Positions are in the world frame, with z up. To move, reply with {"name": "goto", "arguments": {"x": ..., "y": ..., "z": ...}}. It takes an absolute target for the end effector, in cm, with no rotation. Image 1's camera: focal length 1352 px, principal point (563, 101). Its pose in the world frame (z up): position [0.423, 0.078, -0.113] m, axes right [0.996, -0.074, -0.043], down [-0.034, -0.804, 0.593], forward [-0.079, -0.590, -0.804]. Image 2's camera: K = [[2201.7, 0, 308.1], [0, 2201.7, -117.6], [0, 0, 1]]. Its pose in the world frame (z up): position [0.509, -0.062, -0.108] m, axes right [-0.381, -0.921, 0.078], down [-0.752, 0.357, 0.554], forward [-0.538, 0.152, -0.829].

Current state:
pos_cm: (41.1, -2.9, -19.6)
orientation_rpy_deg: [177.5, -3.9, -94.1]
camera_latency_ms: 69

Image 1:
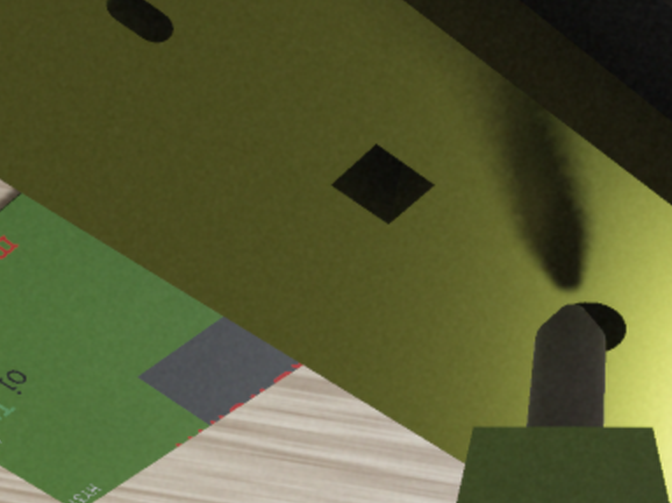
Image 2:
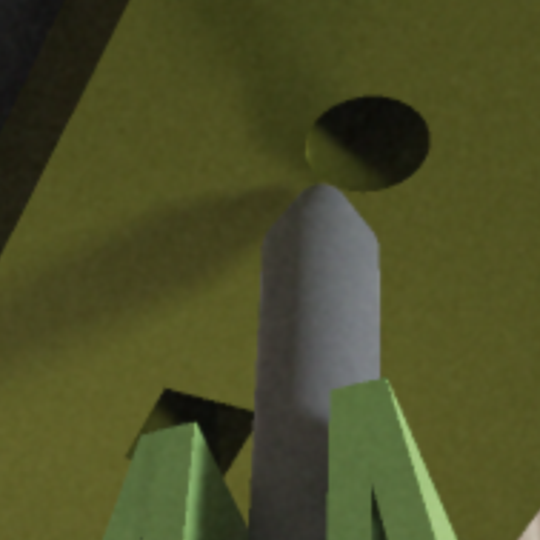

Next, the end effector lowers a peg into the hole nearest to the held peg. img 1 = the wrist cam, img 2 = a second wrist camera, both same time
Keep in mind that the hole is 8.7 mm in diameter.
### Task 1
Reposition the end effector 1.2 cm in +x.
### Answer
{"name": "goto", "arguments": {"x": 42.3, "y": -2.9, "z": -19.6}}
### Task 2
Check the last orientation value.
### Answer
[177.5, -3.9, -94.1]
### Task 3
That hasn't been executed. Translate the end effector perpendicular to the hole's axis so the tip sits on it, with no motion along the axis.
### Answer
{"name": "goto", "arguments": {"x": 41.3, "y": -3.3, "z": -19.6}}
